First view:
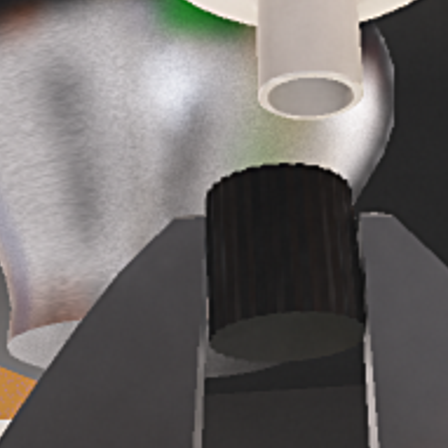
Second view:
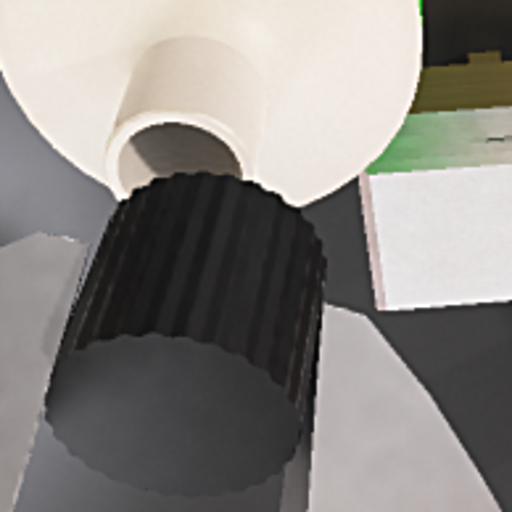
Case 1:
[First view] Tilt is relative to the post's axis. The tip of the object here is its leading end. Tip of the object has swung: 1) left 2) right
1
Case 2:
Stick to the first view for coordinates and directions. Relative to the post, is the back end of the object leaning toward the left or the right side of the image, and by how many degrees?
Toward the right side, 3 degrees
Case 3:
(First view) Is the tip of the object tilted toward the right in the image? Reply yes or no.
no
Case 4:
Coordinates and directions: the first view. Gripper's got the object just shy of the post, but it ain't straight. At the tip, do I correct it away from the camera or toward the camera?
Toward
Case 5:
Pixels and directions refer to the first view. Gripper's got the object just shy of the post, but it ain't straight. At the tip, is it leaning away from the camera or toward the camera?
Away
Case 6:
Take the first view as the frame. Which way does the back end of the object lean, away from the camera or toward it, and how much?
Toward the camera, 5 degrees.
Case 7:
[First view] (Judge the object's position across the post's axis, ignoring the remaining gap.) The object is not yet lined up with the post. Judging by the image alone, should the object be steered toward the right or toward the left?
Toward the right
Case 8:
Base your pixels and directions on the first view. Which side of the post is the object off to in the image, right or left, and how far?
Left, 4.4 mm
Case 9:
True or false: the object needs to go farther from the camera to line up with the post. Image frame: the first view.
False
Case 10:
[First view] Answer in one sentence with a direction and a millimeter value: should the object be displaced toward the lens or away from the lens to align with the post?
It should be displaced 1.8 mm toward the lens.
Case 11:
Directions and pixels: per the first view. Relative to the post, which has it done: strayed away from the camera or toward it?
away
